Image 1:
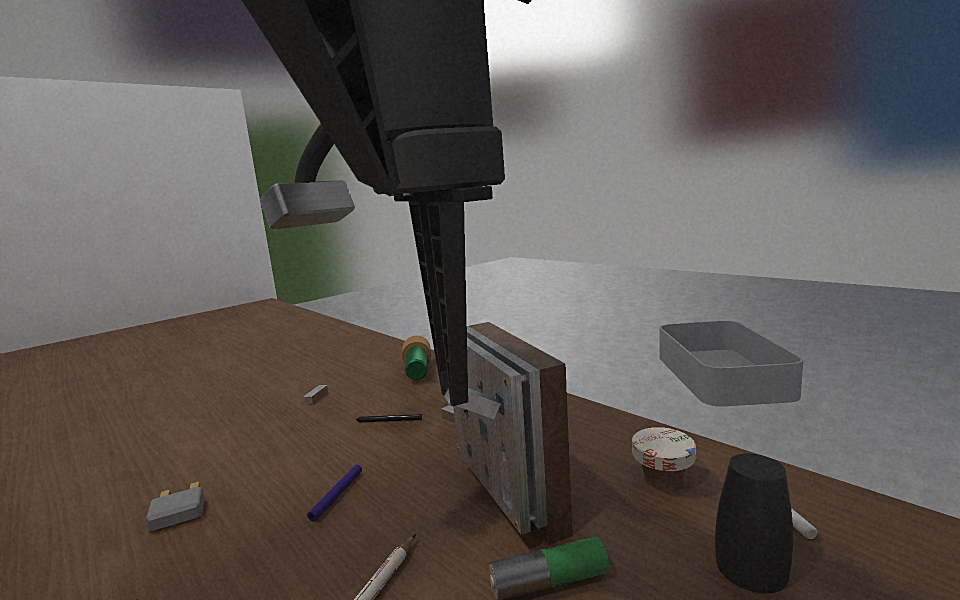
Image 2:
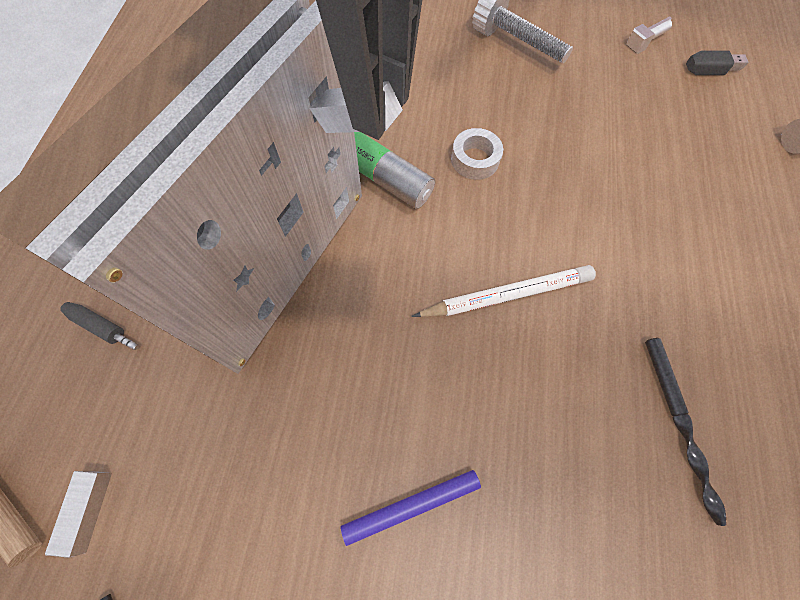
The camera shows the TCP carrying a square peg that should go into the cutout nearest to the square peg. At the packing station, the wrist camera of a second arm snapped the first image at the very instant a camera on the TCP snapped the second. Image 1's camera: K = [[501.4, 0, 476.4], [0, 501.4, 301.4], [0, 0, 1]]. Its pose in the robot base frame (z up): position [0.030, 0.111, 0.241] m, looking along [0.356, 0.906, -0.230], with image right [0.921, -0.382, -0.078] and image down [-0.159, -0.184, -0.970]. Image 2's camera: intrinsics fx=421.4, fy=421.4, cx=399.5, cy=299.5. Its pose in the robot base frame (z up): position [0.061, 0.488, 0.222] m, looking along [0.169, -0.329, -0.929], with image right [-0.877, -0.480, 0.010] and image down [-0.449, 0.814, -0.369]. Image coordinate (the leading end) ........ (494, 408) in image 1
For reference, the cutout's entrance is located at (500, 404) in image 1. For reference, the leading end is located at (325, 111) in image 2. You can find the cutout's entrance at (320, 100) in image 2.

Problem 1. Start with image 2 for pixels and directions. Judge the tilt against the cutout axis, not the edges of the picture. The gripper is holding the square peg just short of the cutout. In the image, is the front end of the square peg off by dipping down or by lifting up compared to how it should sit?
down
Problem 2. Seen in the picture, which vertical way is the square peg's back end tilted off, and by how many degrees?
Up, 16°
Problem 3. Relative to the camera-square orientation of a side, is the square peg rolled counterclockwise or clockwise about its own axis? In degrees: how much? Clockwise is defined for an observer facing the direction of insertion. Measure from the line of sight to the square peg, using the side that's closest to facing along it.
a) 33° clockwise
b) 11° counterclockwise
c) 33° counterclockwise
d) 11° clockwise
c
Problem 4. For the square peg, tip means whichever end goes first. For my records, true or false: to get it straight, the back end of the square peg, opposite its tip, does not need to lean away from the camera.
False
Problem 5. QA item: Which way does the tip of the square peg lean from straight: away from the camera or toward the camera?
The tip leans 27° away from the camera.
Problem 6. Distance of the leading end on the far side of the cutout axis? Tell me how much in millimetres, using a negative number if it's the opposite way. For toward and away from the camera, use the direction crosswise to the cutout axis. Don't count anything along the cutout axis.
+0.8
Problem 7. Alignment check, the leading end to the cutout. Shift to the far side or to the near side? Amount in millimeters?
0.8 mm to the near side
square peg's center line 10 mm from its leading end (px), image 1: (481, 403)
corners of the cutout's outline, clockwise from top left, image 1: (495, 392), (503, 399), (504, 417), (496, 409)
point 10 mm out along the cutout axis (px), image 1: (485, 408)
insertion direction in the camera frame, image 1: [0.92, -0.16, 0.36]
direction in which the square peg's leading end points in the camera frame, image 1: [0.85, 0.38, 0.37]
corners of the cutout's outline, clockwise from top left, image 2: (326, 75), (331, 102), (314, 123), (308, 97)
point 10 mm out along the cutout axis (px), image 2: (342, 109)
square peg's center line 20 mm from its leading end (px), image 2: (360, 108)
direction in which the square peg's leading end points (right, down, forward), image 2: [-0.73, -0.24, 0.64]
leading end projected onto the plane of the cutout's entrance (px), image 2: (318, 108)
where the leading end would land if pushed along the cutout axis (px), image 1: (499, 407)
